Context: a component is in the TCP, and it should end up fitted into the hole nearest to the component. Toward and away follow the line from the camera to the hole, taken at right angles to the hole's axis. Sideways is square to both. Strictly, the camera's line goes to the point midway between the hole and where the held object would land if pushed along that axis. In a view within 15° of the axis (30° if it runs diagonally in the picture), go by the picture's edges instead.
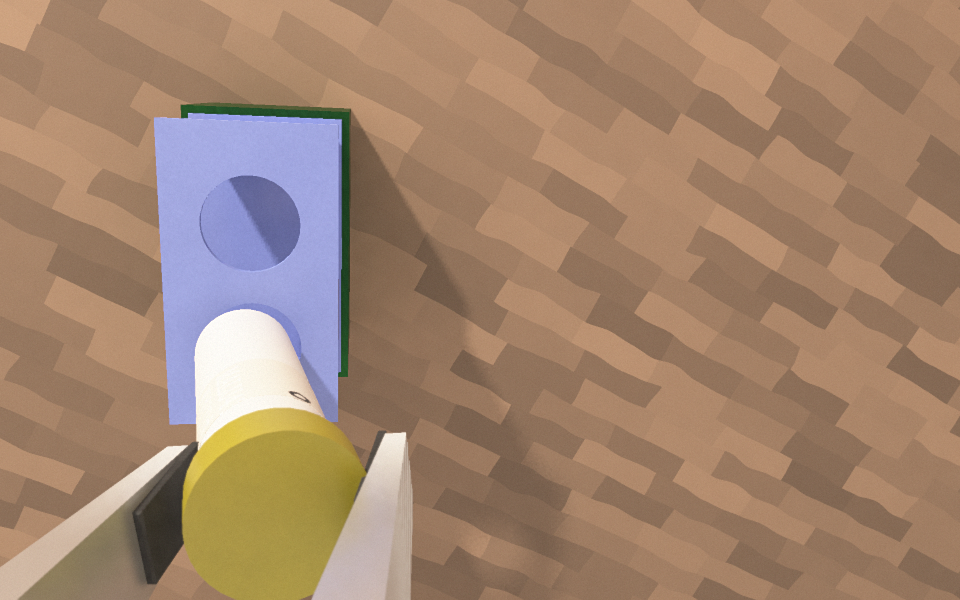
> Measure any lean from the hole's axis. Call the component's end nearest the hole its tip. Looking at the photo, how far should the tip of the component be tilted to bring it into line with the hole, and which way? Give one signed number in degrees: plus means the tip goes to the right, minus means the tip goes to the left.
9°

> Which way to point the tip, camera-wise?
Toward the camera.

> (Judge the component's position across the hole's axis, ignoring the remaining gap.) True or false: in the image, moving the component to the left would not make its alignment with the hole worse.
False

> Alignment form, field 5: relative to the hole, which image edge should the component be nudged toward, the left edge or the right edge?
Right edge

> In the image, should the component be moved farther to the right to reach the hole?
Yes
